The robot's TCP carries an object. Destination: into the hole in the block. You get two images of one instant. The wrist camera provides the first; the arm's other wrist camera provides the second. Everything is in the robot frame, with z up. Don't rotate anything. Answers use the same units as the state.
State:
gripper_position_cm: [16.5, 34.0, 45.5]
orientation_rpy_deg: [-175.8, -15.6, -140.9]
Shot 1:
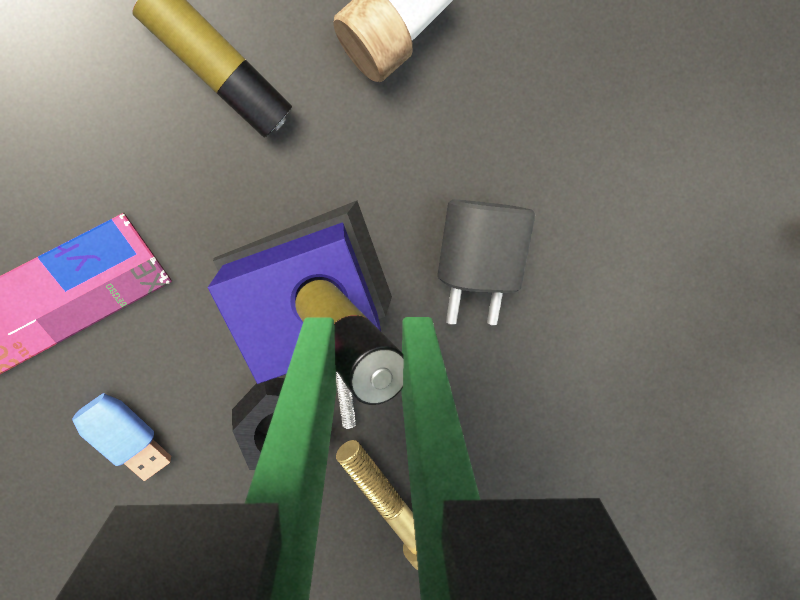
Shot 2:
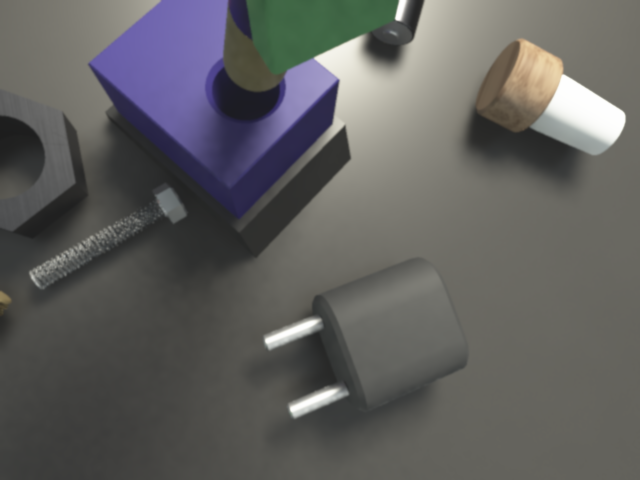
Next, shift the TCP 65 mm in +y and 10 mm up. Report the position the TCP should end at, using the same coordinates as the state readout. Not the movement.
[16.5, 40.5, 46.5]
